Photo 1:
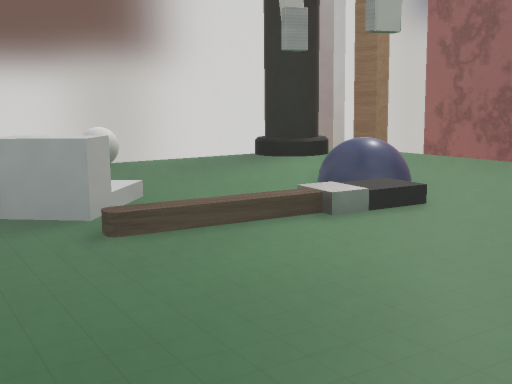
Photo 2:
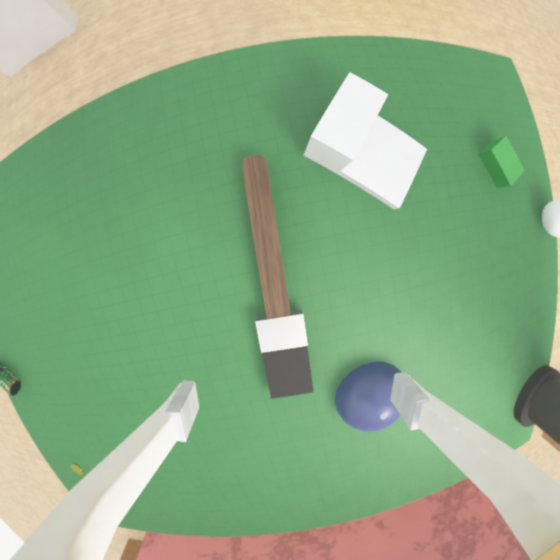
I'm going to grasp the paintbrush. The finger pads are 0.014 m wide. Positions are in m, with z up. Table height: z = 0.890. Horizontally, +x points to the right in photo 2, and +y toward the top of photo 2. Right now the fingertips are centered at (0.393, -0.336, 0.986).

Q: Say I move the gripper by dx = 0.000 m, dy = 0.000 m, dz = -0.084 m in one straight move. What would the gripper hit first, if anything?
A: Nothing
